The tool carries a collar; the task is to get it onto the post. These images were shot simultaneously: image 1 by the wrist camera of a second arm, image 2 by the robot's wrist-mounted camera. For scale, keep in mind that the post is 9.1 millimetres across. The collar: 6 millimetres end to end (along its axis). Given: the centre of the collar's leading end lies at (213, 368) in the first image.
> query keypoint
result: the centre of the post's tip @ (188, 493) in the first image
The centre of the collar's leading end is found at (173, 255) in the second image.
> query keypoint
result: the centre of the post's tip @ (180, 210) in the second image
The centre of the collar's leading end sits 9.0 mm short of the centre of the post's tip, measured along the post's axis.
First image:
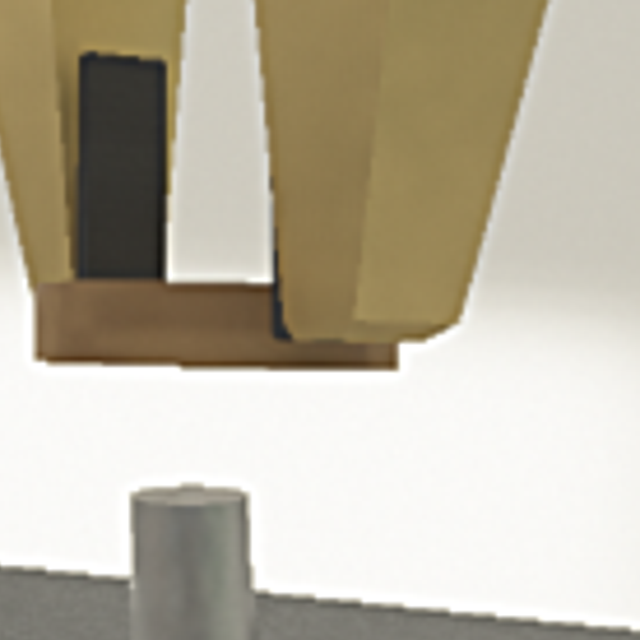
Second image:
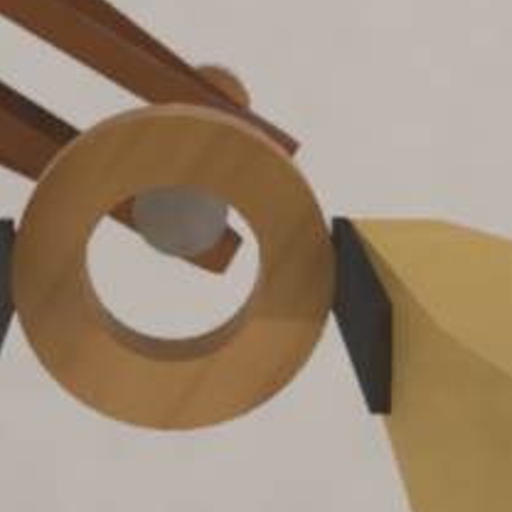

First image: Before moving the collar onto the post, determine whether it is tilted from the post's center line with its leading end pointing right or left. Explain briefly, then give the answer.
Leading end at (213, 368)
10 mm back along its center line: (213, 235)
If it were straight, that would be at (207, 235)
The difference has a component of 5.8 px right
At about 13.3 px/mm, that's 5.8 / 13.3 = 0.4 mm
Its rear end leans asin(0.4 / 10) = 2° that way, so its leading end points left
=> Left
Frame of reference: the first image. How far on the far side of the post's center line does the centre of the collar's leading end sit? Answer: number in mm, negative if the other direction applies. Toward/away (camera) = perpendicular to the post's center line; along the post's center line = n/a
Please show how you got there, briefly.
Leading end at (213, 368), post at (188, 493)
Gap along the axis ≈ 9.0 mm
Pushed straight on, it lands at (219, 490)
Its miss has a component of 2.5 px away from the camera
Scale that way ≈ 2.38 px/mm
Offset = 2.5 / 2.38 = 1.1 mm
=> 1.1
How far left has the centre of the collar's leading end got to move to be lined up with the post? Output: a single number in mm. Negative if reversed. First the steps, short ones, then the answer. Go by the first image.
Leading end at (213, 368), post at (188, 493)
Gap along the axis ≈ 9.0 mm
Pushed straight on, it lands at (219, 490)
Its miss has a component of 31.2 px right
Scale that way ≈ 13.61 px/mm
Offset = 31.2 / 13.61 = 2.3 mm
=> 2.3
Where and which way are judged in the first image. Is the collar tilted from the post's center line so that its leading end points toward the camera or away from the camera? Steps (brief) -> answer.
If it were straight, the collar would be seen about 85° from end-on
It's seen about 89° from end-on
Its rear end leans 89 - 85 = 4° away from the camera, so its leading end points toward the camera
=> Toward
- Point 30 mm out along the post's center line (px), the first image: (170, 90)
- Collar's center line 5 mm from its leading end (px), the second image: (172, 271)
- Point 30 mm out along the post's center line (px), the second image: (162, 278)
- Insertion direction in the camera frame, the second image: [0.06, -0.03, 1.00]
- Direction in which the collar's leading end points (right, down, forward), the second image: [0.01, -0.11, 0.99]
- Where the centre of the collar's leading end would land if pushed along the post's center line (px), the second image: (177, 236)
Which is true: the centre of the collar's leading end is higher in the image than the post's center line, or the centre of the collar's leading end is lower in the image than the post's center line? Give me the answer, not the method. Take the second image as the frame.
Lower
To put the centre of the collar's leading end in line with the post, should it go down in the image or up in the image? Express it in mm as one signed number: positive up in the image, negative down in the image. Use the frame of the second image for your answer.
2.5
